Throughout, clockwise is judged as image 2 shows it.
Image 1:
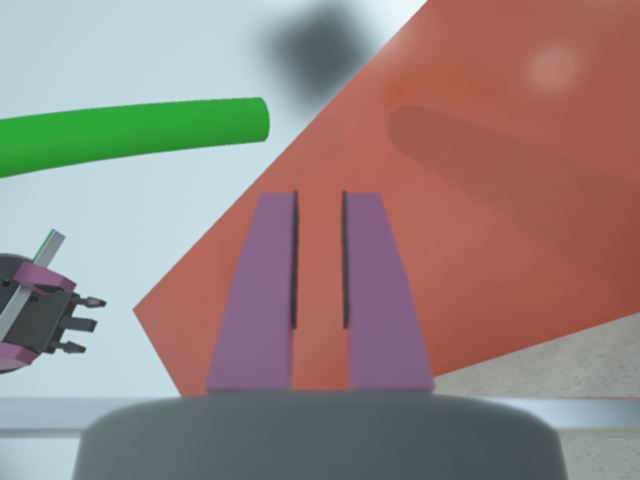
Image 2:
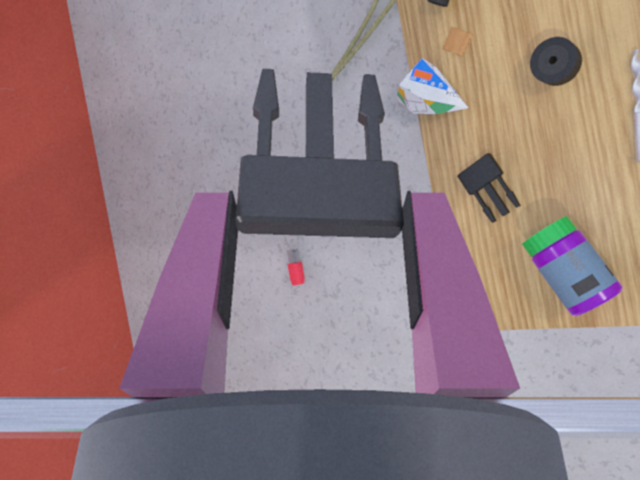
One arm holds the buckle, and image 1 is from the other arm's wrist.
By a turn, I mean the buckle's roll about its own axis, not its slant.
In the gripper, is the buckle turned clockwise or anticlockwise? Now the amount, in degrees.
5° clockwise

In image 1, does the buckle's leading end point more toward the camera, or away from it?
toward

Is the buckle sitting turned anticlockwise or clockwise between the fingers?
clockwise
